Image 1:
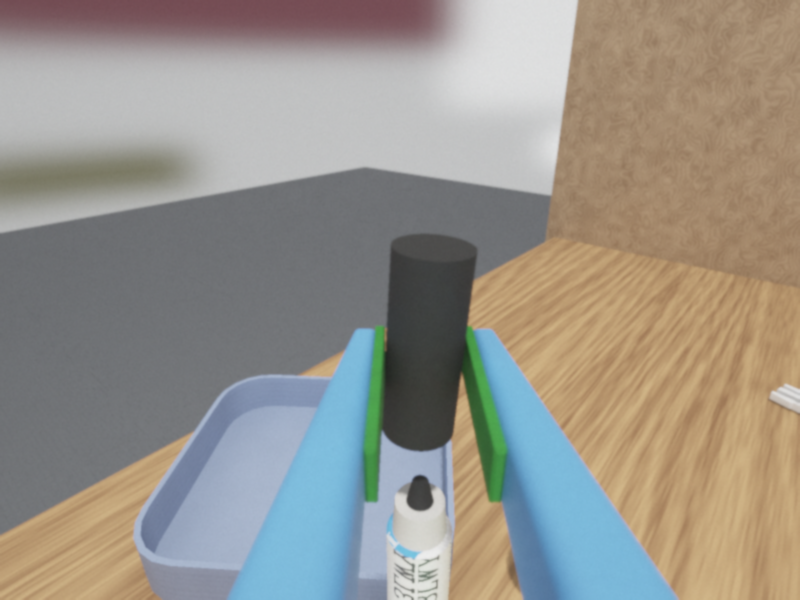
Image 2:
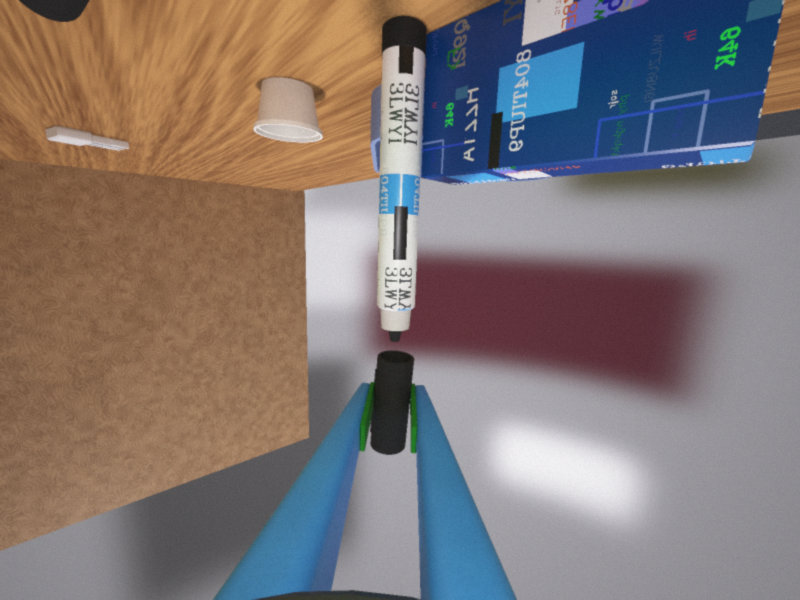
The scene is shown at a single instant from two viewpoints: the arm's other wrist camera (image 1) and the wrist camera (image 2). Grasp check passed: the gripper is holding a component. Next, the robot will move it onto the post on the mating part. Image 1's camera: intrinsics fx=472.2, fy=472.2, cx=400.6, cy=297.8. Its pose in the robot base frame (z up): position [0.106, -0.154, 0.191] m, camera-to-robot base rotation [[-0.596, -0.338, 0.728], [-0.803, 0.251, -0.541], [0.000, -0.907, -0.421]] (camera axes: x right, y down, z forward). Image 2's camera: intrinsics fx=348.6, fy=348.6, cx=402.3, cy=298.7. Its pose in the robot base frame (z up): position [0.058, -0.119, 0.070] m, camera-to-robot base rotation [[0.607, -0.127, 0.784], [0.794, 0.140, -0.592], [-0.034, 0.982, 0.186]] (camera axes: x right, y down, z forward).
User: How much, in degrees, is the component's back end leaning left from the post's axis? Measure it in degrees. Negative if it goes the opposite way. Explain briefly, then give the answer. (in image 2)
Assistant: Leading end at (395, 356)
30 mm back along its center line: (390, 420)
If it were straight, that would be at (393, 420)
The difference has a component of 3.9 px left
At about 2.25 px/mm, that's 3.9 / 2.25 = 1.7 mm
Its back end leans asin(1.7 / 30) = 3° that way, so its leading end points right
Answer: +3
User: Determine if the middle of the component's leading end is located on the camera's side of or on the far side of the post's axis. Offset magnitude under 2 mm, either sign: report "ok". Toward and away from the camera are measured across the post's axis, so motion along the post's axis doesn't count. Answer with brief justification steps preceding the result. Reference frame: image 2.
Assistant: Image 2: leading end at (395, 356), post at (394, 340)
Image 1: leading end at (417, 426), post at (420, 481)
Let g be the gap along the axis, d the offset away from image 2's camera, and s the offset to the right in image 2
s ≈ 0.7 mm
In image 2 it looks 6.8 mm out along the axis: 0.95 g - 0.3 d = 6.8
In image 1 it looks 11.1 mm out along the axis: 0.69 g + 0.72 d - 0.02 s = 11.1
Solving: g = 9.2 mm, d = 6.6 mm
Answer: Far side
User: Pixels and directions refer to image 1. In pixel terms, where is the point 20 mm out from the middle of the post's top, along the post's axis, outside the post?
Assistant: (422, 405)
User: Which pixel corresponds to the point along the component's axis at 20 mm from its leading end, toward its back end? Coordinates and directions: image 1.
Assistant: (424, 348)
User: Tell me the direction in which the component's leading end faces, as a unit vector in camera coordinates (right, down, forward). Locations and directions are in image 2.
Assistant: [0.09, -0.98, -0.19]
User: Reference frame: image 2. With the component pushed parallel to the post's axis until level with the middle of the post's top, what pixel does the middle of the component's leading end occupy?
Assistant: (396, 336)
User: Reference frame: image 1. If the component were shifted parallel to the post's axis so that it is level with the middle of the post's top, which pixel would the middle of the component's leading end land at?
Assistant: (416, 458)
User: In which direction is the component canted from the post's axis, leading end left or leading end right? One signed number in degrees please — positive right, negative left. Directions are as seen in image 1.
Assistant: -3
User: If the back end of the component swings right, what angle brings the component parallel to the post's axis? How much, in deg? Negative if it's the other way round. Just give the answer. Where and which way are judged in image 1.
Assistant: -3
